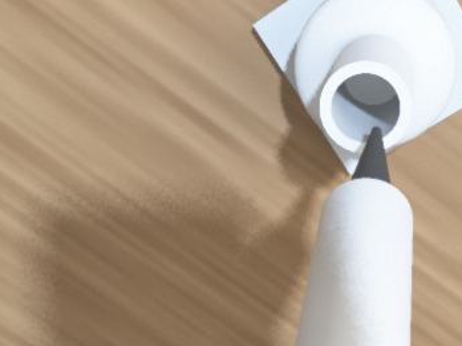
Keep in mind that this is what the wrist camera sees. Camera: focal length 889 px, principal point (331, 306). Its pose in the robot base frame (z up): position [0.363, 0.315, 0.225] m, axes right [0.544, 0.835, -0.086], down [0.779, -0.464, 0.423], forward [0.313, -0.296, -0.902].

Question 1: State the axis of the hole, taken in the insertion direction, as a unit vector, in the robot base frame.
[0.00, 0.00, -1.00]

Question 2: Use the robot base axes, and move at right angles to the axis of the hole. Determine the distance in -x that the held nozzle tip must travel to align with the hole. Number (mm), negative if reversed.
4.2

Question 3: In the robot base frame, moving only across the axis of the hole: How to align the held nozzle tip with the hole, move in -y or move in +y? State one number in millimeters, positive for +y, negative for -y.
0.2

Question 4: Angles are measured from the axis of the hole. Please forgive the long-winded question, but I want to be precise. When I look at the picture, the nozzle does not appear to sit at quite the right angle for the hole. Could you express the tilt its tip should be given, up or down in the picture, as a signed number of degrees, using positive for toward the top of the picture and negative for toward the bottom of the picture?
-9.8°

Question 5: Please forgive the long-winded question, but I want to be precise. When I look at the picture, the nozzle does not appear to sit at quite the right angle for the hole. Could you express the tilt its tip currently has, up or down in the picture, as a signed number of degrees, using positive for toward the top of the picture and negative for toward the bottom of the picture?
+9.8°

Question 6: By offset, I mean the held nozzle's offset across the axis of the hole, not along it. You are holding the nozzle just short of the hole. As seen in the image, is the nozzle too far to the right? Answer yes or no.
Yes

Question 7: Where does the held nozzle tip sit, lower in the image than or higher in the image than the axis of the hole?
Lower

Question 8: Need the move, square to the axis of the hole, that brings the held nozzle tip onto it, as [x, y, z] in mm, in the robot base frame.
[-4.2, 0.2, 0.0]

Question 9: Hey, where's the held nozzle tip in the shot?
(376, 130)

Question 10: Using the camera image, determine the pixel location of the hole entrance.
(365, 108)

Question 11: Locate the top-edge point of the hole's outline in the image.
(366, 72)

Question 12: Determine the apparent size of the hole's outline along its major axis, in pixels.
70 px

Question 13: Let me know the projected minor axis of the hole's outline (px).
69 px

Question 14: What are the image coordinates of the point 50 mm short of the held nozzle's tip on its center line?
(359, 283)

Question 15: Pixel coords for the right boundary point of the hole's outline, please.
(400, 108)

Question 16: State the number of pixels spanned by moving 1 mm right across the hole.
5.5

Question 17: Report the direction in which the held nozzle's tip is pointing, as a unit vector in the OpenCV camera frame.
[0.09, -0.57, 0.82]

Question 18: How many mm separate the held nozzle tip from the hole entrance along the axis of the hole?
Unclear when looking along the axis: probably 0 to 14 mm. A side view would settle it.

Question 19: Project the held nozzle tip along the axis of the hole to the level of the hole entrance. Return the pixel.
(376, 128)

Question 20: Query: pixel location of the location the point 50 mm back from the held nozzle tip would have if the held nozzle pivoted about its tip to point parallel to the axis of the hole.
(360, 225)
